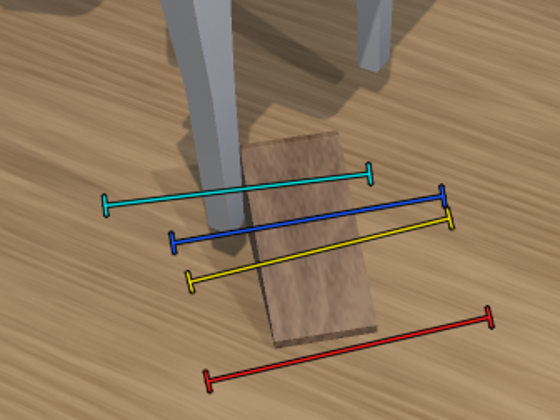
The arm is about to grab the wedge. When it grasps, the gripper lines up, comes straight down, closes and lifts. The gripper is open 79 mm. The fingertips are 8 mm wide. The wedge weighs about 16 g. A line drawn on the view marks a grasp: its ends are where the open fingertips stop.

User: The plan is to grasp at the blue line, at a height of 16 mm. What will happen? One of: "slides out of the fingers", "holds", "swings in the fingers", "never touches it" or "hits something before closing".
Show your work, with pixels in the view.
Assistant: Open fingertips: [172, 243] and [443, 196]
Way in: clear.
The fingers overlap it by 7 mm from their tips.
Width at the pads: 28 mm
Once gripped, the pads press on it head-on.
Weight: about 16 g
Center of mass: [302, 231], 1 mm horizontally from the middle of where it's gripped
The pads can hold that.
Answer: holds
